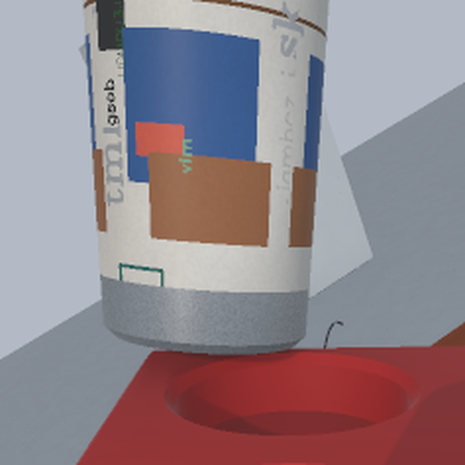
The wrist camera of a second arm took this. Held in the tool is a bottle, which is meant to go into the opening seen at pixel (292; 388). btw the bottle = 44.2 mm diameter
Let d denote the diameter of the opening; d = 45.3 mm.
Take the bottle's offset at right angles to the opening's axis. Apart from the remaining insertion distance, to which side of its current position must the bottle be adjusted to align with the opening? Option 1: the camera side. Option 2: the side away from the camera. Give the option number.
1

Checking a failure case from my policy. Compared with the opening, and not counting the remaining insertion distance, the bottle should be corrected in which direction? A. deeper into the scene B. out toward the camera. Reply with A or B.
B

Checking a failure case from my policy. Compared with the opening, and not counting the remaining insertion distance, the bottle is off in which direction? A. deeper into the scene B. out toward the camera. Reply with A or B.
A

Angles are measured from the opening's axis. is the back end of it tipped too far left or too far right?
right

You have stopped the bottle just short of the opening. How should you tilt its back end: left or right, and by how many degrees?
Left, 6°

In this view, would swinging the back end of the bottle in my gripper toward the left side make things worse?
No

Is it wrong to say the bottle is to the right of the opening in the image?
Yes

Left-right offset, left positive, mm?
17 mm

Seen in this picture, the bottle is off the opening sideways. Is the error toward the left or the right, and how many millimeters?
Toward the left, 17 mm

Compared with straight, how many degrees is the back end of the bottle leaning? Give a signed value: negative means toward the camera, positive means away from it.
+5°

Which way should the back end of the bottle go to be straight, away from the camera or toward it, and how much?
Toward the camera, 5 degrees.
